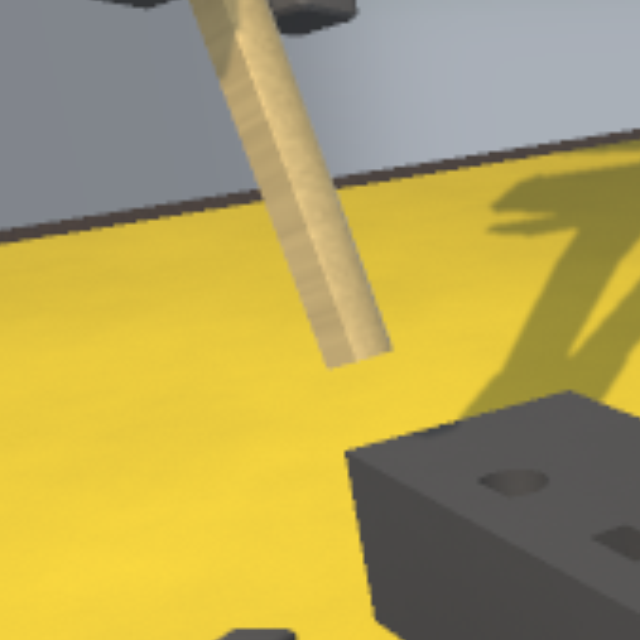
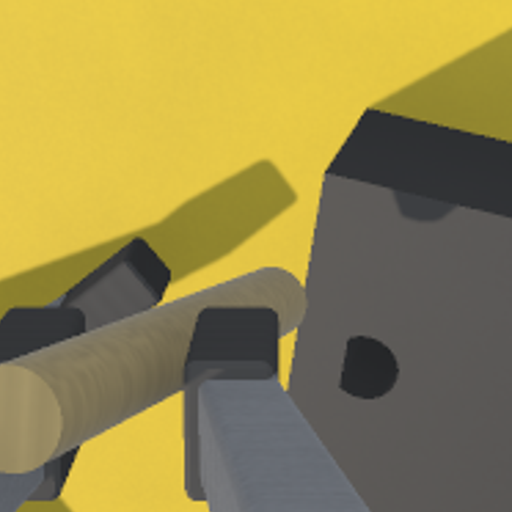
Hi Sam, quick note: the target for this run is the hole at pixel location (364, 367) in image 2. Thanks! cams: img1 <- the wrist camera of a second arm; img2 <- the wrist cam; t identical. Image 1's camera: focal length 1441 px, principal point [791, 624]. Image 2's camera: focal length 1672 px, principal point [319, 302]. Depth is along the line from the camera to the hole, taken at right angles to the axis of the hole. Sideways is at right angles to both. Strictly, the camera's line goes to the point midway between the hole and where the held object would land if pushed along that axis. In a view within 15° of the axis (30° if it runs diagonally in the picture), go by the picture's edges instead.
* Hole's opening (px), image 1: [511, 483]
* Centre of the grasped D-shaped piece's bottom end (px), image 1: [358, 360]
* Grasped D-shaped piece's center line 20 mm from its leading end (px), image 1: [294, 186]
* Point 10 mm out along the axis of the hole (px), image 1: [501, 401]
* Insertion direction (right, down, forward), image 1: [0.03, 0.89, 0.46]
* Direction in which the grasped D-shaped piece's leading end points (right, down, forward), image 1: [0.28, 0.92, 0.27]
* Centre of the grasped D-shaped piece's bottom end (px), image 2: [272, 302]
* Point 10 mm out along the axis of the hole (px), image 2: [346, 405]
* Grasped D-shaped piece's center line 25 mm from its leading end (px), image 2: [205, 332]
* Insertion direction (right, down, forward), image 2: [0.24, -0.42, 0.87]
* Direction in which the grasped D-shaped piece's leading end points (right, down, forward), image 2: [0.24, -0.12, 0.96]
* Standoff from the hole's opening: 1.42 cm
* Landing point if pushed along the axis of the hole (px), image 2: [302, 252]
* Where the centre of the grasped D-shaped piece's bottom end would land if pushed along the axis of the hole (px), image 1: [378, 475]
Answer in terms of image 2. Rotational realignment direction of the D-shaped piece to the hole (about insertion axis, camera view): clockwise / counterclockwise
clockwise
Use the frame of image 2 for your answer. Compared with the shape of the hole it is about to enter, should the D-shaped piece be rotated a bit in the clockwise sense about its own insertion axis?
Yes
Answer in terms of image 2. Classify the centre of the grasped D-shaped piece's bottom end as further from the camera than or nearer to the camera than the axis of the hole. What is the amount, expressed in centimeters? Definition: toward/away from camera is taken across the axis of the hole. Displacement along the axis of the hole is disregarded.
1.03 cm nearer
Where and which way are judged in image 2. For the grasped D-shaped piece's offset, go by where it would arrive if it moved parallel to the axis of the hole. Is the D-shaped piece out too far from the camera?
No
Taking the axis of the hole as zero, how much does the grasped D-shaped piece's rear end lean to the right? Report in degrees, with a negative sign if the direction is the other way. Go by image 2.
-8
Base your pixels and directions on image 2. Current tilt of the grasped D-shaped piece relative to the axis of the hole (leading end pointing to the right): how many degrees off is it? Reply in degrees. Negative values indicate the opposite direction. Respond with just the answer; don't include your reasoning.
8
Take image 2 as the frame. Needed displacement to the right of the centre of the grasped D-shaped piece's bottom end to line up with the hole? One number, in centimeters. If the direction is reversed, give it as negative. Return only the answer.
1.35
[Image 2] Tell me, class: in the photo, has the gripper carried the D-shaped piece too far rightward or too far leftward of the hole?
It has carried it too far leftward.
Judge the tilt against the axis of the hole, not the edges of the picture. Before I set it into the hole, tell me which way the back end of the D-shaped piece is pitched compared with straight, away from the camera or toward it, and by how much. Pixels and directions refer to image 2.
Toward the camera by 16°
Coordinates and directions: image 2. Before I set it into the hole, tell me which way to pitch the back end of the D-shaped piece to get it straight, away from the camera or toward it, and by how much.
Away from the camera by 16°
